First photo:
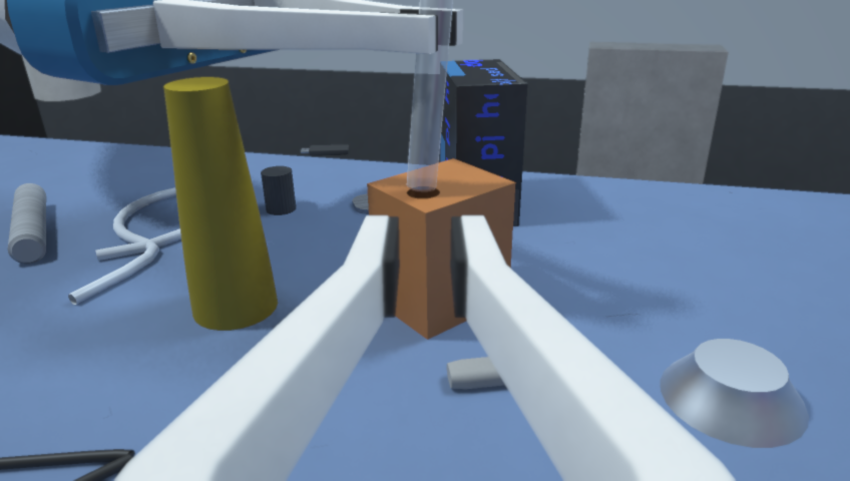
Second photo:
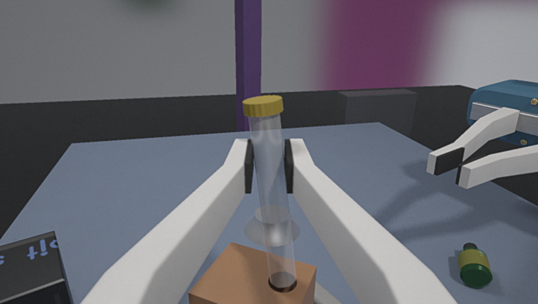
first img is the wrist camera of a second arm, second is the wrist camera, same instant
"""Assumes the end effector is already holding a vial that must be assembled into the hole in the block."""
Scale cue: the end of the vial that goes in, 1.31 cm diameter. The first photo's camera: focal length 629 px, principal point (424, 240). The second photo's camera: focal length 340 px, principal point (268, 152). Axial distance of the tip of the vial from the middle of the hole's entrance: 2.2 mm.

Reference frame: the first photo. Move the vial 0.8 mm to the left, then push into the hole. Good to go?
No. That move goes the wrong way. Tilt the vial's back end 5.5° to the left and 5.2° toward the viewer, pivoting on its lower end. Move the vial 0.8 mm to the right. Then push it straight in.
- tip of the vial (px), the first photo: (421, 187)
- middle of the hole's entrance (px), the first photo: (423, 192)
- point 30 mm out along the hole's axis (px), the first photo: (422, 126)
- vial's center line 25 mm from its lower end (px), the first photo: (425, 131)
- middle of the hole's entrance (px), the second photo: (282, 281)
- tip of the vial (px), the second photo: (283, 279)
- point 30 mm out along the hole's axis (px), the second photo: (284, 232)
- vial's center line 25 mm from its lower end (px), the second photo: (278, 237)
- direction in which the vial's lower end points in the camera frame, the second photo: [0.11, 0.93, 0.34]
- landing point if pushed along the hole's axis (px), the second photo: (283, 282)
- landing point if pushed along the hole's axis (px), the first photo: (421, 192)

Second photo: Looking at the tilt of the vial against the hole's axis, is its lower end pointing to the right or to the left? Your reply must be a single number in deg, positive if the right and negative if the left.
7.3

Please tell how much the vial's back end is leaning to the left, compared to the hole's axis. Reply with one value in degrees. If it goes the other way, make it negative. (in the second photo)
7.3
